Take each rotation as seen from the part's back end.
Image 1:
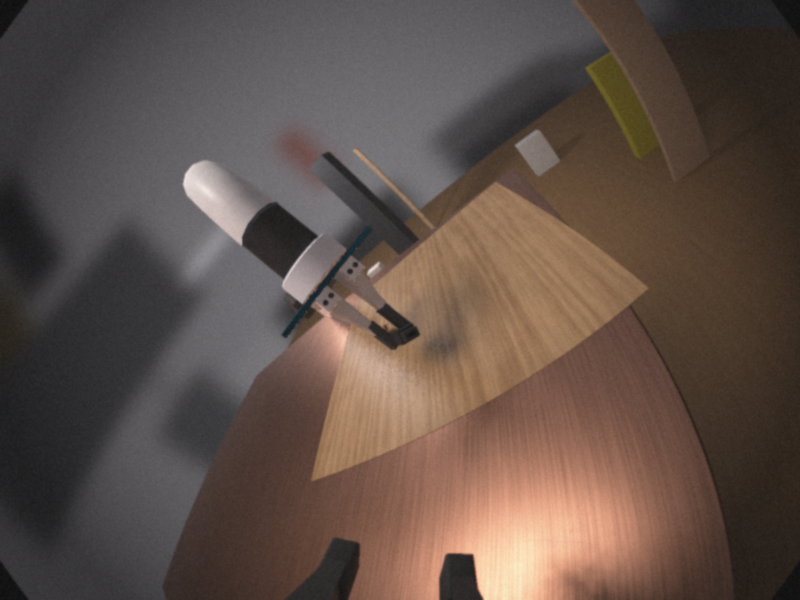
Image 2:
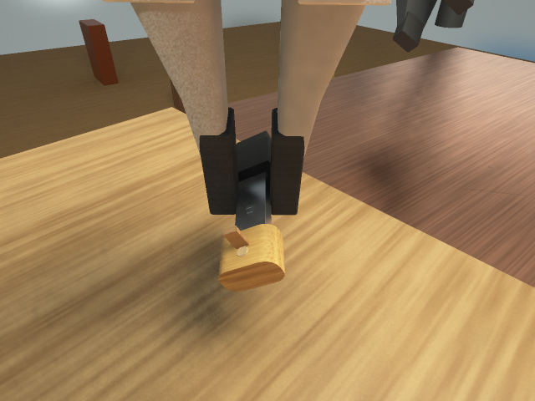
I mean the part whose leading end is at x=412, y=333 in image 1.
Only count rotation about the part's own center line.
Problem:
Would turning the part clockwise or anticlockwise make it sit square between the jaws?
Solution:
clockwise

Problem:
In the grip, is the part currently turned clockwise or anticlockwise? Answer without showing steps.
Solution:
anticlockwise
